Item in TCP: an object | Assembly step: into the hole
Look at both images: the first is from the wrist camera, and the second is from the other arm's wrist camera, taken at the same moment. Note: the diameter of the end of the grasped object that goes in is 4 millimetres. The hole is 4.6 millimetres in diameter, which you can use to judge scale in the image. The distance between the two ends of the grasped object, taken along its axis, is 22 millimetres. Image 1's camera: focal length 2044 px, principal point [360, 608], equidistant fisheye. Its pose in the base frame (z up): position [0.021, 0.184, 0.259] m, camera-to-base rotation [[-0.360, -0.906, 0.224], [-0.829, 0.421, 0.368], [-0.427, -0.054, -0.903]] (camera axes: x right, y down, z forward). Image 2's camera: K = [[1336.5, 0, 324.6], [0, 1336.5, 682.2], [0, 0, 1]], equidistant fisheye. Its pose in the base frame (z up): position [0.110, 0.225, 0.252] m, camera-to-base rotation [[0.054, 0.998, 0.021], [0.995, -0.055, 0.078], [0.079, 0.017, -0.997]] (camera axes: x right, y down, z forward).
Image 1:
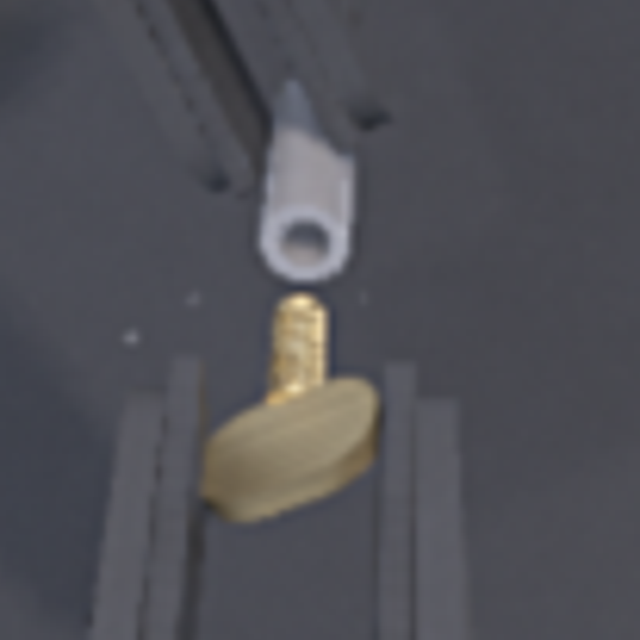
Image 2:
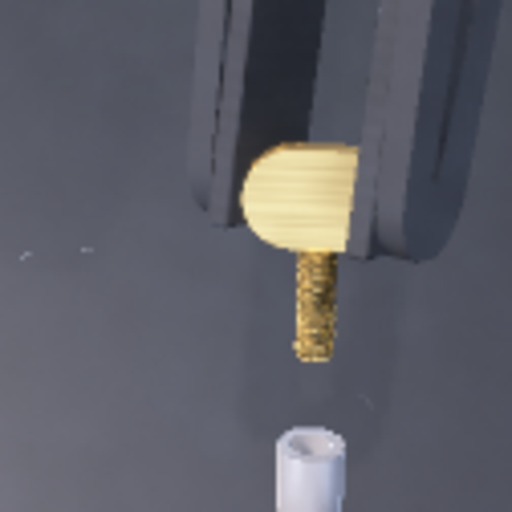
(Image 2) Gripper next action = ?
It's lined up and straight, so slide it straight in.
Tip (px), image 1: [300, 316]
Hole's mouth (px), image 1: [305, 243]
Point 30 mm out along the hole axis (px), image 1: [289, 469]
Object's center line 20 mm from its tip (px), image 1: [289, 476]
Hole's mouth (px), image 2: [311, 444]
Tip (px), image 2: [314, 354]
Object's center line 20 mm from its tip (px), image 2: [321, 169]
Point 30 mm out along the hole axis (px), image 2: [320, 177]
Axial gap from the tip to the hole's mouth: 10.8 mm
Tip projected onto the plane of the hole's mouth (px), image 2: [311, 444]
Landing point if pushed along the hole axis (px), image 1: [305, 243]
